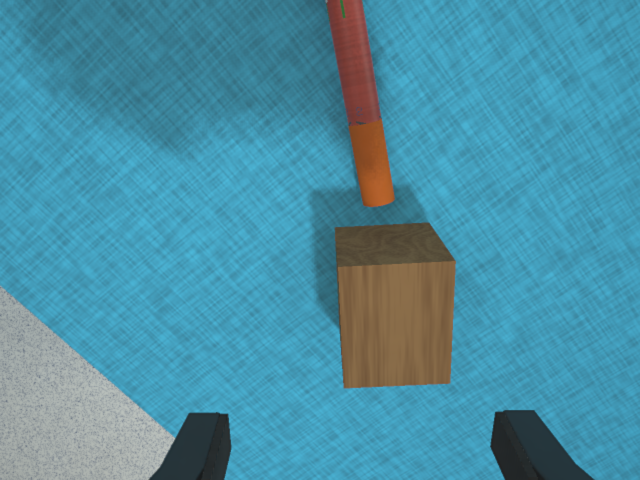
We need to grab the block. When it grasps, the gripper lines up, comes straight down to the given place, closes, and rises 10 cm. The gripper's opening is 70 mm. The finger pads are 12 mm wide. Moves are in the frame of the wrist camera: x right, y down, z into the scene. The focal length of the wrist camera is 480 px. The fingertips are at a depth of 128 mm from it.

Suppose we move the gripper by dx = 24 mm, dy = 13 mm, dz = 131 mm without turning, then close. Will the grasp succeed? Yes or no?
No

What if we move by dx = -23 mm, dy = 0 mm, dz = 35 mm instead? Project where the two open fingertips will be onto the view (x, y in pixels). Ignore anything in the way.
(181, 389) and (386, 388)
